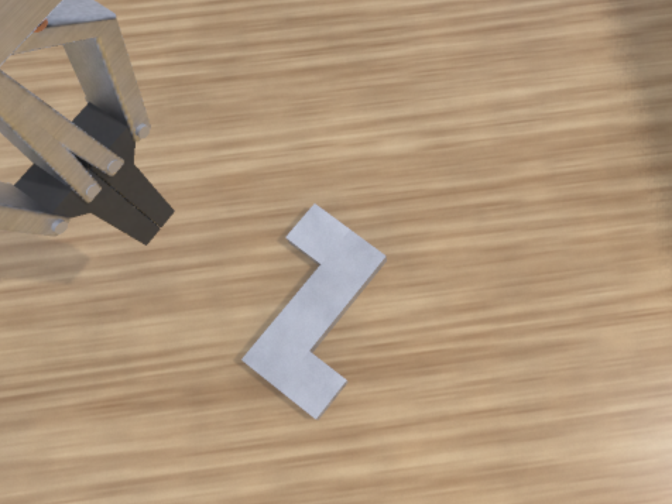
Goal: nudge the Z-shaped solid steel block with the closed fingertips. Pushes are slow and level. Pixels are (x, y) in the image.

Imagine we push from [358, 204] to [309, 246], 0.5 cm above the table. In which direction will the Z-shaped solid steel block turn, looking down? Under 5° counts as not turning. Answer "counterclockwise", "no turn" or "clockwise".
counterclockwise
